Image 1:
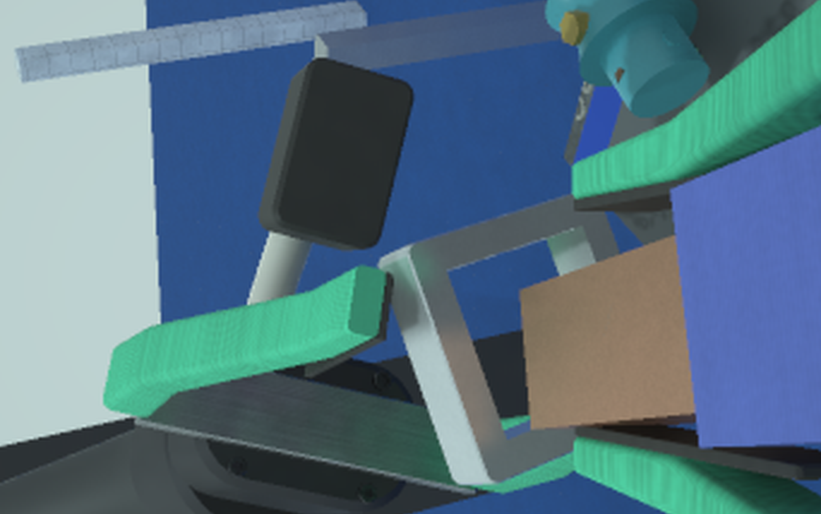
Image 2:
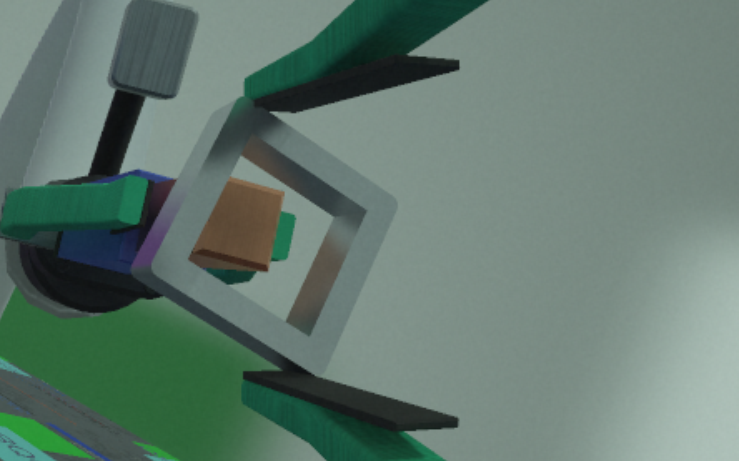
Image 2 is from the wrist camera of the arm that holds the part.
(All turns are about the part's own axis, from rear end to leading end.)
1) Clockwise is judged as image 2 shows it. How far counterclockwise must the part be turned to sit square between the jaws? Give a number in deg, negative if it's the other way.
+30.7
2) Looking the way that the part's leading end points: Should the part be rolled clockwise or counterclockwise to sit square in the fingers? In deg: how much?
counterclockwise, 30.7°
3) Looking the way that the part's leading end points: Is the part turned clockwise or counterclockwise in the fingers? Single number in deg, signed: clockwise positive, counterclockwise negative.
+30.7
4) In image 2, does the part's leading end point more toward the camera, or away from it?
away
